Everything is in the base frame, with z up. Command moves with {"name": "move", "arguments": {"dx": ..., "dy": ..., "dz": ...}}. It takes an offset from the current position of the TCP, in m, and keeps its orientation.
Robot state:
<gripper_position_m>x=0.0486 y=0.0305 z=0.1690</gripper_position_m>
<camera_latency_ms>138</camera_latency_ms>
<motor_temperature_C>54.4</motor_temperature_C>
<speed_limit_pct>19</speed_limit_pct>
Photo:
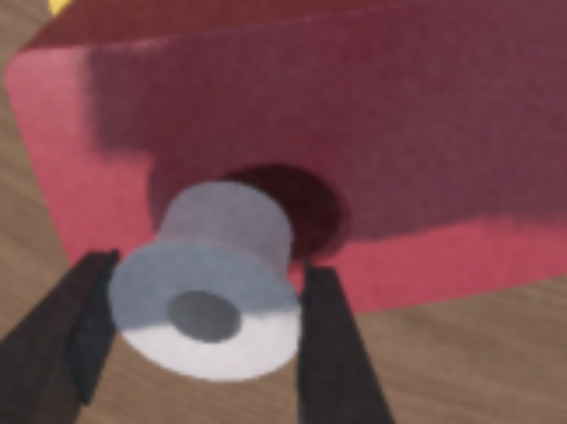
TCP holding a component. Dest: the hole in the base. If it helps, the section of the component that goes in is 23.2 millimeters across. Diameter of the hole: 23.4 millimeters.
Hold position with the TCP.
{"name": "move", "arguments": {"dx": 0.0000, "dy": 0.0000, "dz": 0.0000}}
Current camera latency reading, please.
138 ms
